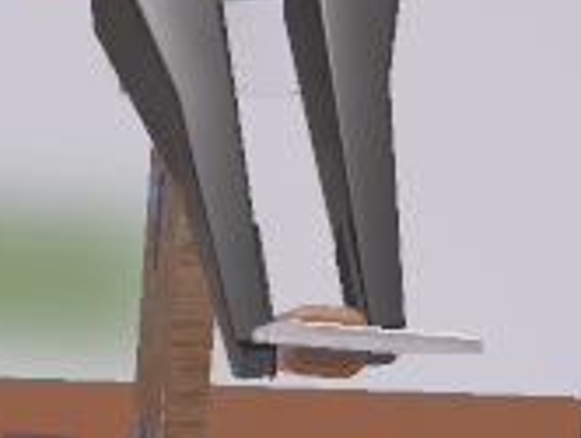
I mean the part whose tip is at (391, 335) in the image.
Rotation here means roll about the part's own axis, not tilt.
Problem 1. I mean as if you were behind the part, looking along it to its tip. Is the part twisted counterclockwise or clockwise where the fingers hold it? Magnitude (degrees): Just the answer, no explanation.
counterclockwise, 11°

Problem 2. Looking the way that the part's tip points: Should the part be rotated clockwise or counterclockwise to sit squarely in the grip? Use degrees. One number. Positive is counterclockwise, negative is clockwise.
-11

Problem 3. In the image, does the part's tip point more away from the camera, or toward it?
toward

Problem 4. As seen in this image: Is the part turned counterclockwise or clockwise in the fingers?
clockwise
